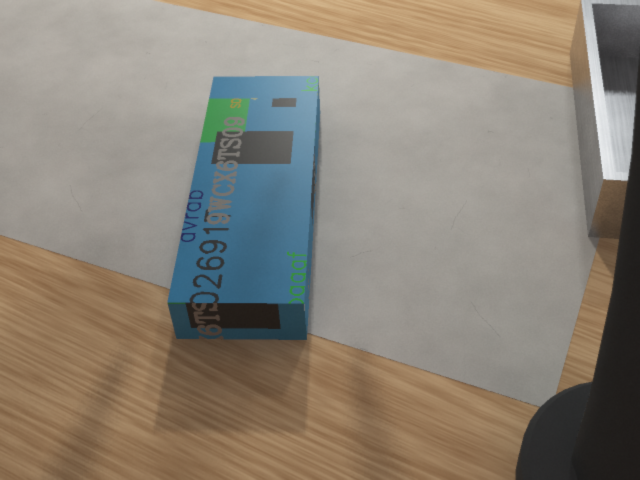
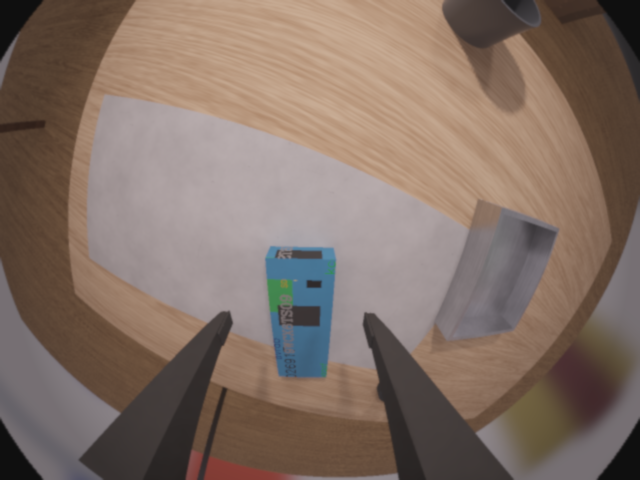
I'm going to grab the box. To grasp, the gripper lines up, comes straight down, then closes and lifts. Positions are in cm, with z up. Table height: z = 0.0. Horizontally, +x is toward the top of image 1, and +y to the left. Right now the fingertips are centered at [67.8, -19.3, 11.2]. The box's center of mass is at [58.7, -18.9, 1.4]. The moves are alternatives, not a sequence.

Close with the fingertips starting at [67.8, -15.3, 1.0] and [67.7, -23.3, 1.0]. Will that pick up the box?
Yes

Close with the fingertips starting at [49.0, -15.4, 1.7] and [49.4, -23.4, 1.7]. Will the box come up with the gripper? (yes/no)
no

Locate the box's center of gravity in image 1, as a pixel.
[255, 193]

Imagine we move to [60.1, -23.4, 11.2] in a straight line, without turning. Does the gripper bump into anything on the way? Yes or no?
No

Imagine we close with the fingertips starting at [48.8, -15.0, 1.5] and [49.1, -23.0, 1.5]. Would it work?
No

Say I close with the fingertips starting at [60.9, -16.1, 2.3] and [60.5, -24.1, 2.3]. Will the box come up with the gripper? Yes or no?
No

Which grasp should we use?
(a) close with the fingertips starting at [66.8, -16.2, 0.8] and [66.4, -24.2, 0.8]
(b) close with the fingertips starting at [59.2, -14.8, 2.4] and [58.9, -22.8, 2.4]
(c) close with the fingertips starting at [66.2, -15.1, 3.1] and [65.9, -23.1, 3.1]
(b)

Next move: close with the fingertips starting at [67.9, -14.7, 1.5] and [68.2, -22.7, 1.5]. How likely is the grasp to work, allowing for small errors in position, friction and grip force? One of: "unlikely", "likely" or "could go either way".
could go either way

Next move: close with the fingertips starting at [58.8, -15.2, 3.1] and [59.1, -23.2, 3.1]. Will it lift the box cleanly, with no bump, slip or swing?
No
